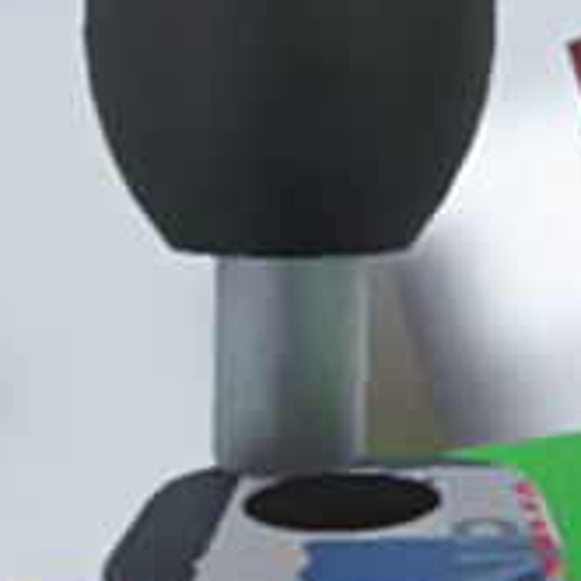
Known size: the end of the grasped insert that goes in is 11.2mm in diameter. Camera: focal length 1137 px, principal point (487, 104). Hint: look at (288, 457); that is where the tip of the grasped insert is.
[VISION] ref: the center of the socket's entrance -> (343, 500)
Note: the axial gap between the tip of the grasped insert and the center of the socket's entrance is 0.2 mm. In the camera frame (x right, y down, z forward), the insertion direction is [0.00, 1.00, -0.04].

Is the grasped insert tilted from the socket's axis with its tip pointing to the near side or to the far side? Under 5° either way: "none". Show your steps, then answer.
If it were straight, the grasped insert would be seen about 75° from end-on
It's seen about 75° from end-on
Its tail end leans 75 - 75 = 0°
So: none
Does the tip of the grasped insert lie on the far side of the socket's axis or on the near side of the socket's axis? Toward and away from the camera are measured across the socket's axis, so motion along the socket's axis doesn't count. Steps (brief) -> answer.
Tip at (288, 457), socket at (343, 500)
Gap along the axis ≈ 0.2 mm
Pushed straight in, it lands at (288, 460)
Its miss has a component of 41.9 px to the far side
Scale that way ≈ 4.07 px/mm
Offset = 41.9 / 4.07 = 10.3 mm
So: far side
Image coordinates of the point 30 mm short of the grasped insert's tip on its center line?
(295, 58)
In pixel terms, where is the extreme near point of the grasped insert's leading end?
(286, 477)
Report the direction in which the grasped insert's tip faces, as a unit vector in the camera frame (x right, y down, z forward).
[-0.01, 1.00, -0.04]
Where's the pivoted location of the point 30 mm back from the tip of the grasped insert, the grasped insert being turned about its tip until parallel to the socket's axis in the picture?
(291, 57)
